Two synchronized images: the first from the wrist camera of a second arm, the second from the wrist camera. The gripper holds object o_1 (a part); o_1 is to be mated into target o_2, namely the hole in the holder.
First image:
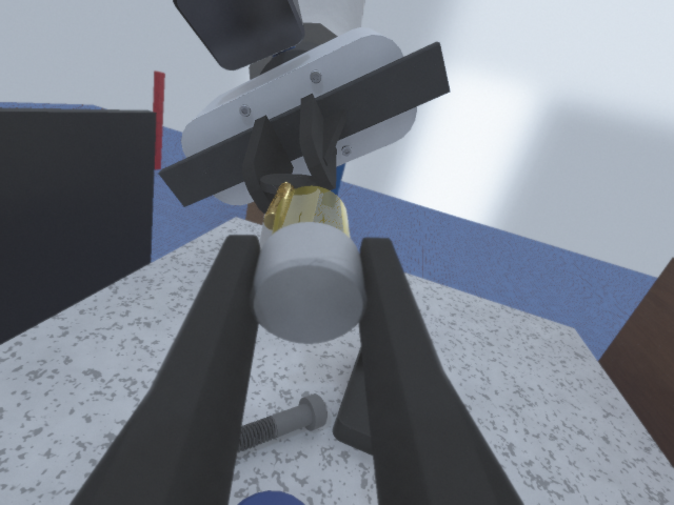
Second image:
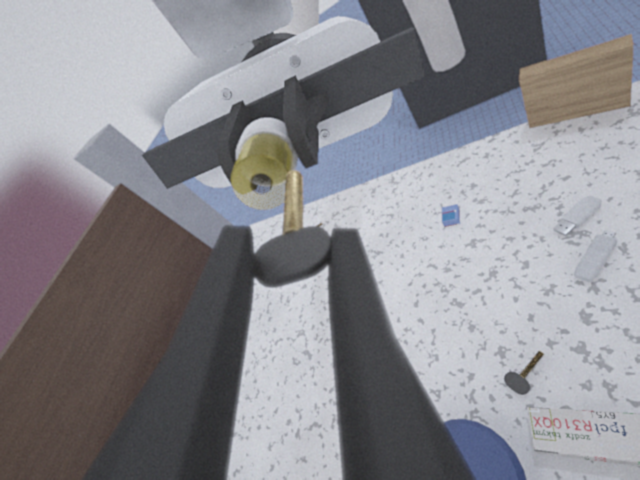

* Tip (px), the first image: (273, 222)
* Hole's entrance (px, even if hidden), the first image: (311, 217)
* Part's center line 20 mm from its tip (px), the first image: (284, 195)
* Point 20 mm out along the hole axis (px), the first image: (312, 183)
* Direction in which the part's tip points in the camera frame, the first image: [-0.01, 0.48, -0.88]
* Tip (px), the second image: (294, 177)
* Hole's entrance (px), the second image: (261, 184)
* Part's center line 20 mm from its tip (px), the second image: (293, 223)
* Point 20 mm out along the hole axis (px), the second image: (253, 221)
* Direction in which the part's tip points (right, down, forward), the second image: [-0.04, -0.68, 0.73]
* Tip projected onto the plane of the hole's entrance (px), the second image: (294, 176)
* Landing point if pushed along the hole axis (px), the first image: (272, 223)

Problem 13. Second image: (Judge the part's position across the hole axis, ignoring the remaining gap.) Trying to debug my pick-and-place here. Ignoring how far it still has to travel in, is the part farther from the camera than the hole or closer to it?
Closer

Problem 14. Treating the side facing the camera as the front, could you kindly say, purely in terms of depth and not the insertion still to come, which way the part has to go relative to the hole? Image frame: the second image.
Toward the back

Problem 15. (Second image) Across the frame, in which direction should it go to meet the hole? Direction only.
left

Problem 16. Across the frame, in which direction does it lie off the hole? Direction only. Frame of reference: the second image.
right

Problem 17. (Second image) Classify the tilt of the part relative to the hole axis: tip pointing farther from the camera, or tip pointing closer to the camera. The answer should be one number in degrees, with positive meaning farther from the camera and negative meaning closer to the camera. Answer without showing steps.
-8

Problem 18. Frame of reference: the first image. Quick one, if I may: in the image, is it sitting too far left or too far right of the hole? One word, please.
left

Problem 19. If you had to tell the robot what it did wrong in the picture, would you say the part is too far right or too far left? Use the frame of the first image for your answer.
I'd say it's too far left.
